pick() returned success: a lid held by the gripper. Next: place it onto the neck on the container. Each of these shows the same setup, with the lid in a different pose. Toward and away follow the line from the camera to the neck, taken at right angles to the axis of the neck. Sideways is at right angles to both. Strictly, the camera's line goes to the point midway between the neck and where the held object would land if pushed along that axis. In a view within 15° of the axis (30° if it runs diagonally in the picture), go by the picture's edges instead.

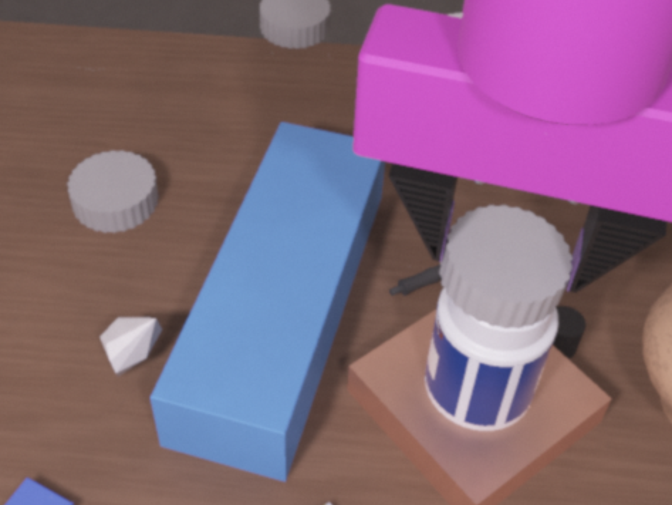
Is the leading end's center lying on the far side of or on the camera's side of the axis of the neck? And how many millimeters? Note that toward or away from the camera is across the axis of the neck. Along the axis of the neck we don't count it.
camera's side, 3.5 mm
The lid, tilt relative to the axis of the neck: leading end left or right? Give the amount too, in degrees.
left, 3.0°
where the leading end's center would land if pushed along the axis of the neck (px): (496, 291)
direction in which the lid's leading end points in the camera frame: [-0.07, 0.67, 0.74]

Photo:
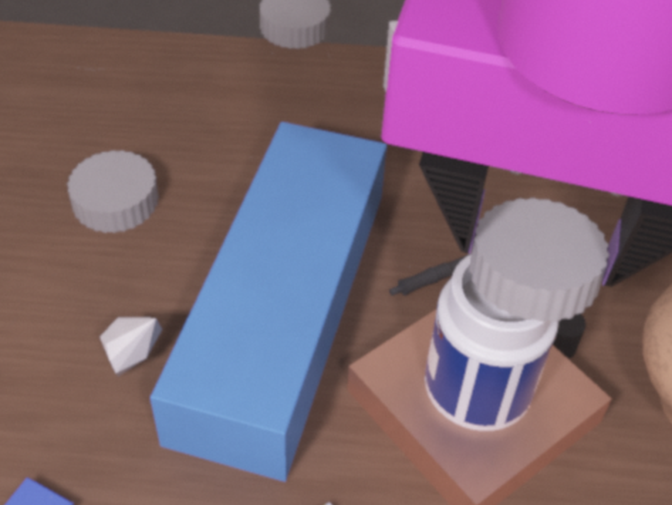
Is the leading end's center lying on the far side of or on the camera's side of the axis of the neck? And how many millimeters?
camera's side, 9.5 mm
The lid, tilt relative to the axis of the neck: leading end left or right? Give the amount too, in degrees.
right, 2.5°
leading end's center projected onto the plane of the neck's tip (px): (522, 310)
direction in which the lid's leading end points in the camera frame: [0.00, 0.74, 0.67]

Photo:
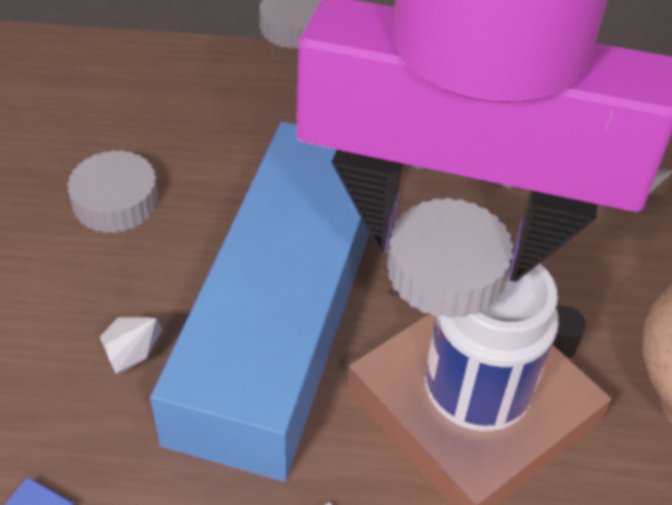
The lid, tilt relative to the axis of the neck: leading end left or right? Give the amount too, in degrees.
right, 1.3°
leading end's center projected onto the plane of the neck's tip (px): (446, 274)
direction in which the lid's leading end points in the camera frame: [0.01, 0.67, 0.74]

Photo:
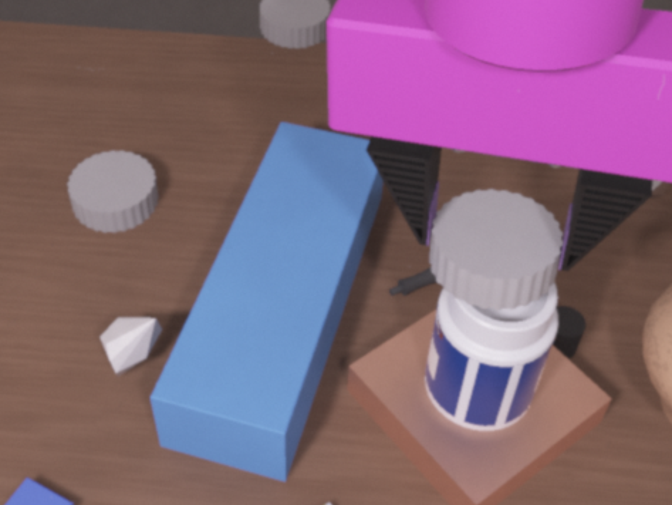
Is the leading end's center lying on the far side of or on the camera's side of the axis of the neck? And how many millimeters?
camera's side, 7.1 mm
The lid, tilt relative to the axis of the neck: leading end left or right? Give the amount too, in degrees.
right, 3.9°
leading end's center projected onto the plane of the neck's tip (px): (484, 295)
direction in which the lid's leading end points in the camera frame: [0.03, 0.74, 0.68]

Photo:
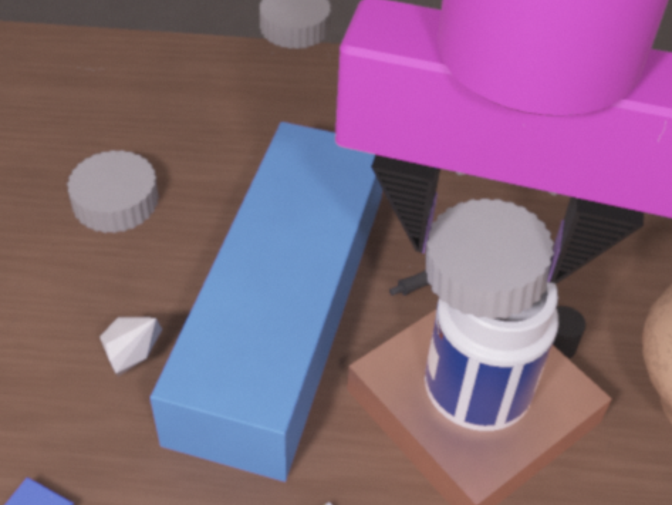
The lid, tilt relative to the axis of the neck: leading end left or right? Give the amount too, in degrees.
right, 5.1°
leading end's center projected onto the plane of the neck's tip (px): (483, 282)
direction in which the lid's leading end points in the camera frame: [0.07, 0.70, 0.72]

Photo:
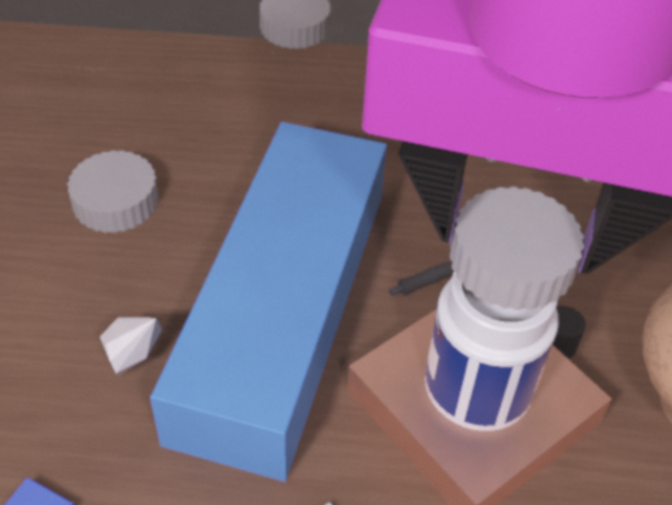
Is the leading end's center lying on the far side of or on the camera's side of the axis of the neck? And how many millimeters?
0.0 mm
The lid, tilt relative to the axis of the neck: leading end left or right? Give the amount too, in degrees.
0.0°
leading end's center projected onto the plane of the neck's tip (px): (504, 287)
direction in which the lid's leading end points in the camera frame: [-0.01, 0.68, 0.73]

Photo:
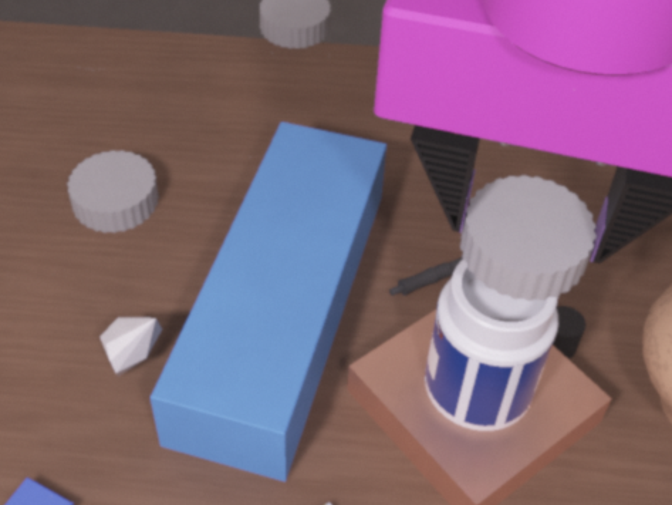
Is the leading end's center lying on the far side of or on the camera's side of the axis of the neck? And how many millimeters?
far side, 2.3 mm
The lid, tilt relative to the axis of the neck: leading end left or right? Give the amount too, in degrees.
right, 0.3°
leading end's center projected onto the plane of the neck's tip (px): (513, 285)
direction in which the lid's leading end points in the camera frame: [0.00, 0.66, 0.75]
